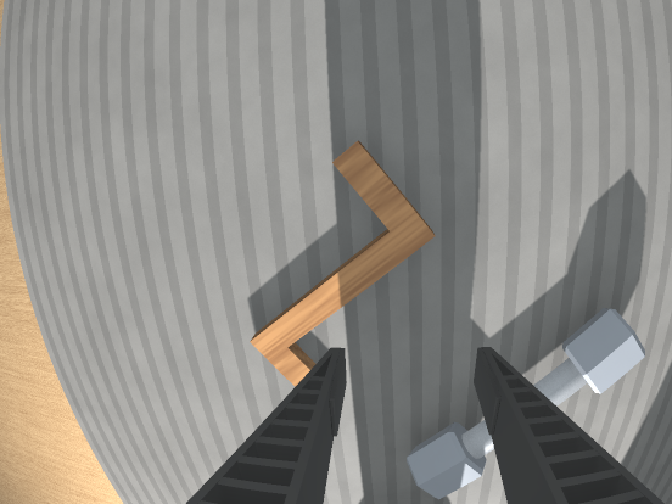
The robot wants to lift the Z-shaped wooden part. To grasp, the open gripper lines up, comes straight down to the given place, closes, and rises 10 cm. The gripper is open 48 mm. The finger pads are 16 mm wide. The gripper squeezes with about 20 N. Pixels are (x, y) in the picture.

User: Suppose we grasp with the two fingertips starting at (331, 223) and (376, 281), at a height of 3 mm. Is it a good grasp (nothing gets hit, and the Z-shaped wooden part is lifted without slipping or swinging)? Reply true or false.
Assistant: true
